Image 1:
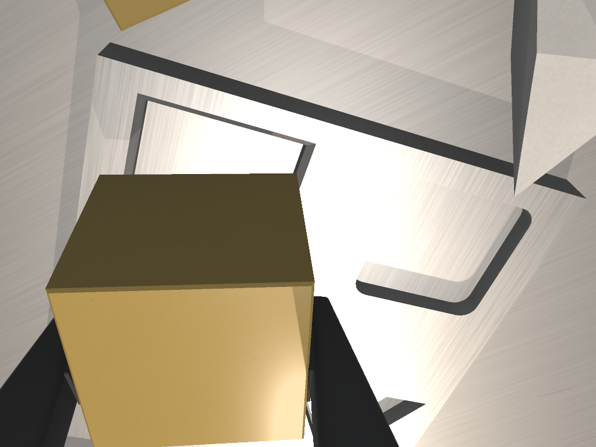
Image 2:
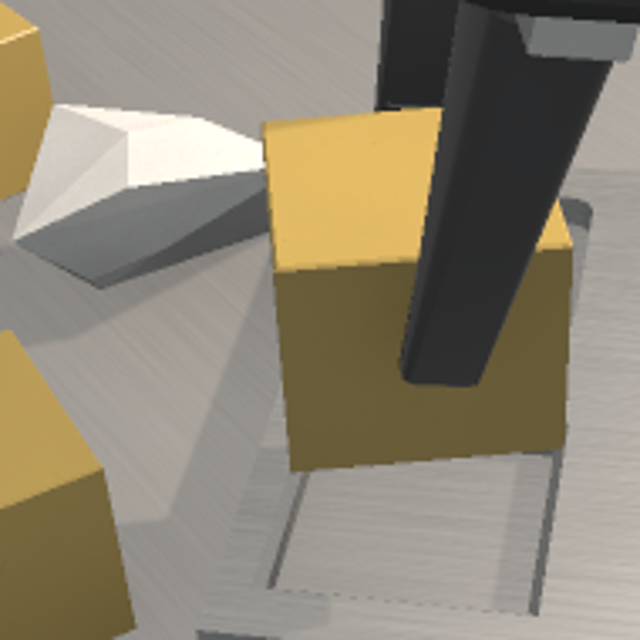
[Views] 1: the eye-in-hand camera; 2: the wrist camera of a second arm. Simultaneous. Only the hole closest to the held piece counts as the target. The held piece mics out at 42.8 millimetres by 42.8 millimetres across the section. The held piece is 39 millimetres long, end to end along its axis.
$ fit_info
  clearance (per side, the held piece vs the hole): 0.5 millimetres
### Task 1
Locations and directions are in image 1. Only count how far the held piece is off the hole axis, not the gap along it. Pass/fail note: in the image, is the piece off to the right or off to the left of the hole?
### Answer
Off to the right
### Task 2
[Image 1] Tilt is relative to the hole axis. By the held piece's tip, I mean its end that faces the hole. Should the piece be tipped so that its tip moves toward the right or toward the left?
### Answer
Its tip should move toward the right.
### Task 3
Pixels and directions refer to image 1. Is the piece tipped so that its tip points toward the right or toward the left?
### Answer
Its tip points toward the left.
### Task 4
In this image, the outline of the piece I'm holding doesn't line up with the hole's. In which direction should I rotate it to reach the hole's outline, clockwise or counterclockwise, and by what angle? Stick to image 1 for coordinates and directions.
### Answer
Clockwise, 16°.
